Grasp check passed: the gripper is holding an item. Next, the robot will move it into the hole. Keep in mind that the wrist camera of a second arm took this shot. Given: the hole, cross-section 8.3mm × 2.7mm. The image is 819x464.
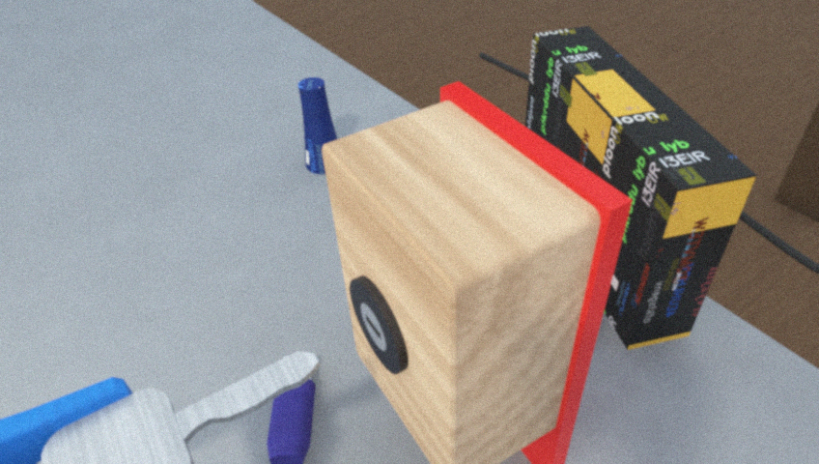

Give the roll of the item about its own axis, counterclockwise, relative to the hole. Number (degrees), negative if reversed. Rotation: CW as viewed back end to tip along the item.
-5

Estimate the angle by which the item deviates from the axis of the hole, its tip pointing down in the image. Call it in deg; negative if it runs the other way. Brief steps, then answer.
Tip at (317, 359)
30 mm back along its center line: (193, 423)
If it were straight, that would be at (192, 421)
The difference has a component of 2.5 px down in the image
At about 4.6 px/mm, that's 2.5 / 4.6 = 0.5 mm
Its back end leans asin(0.5 / 30) = 1° that way, so its tip points up in the image
Final answer: -1

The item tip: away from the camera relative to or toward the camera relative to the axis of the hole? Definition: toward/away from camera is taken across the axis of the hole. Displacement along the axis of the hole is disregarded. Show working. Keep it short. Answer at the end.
Tip at (317, 359), hole at (373, 326)
Gap along the axis ≈ 18.6 mm
Pushed straight in, it lands at (385, 325)
Its miss has a component of 11.5 px toward the camera
Scale that way ≈ 0.98 px/mm
Offset = 11.5 / 0.98 = 11.7 mm
Final answer: Toward

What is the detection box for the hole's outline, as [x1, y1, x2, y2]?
[365, 313, 381, 340]

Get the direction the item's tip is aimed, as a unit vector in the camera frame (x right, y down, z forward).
[0.85, -0.40, 0.34]

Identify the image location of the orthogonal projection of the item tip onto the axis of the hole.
(309, 358)
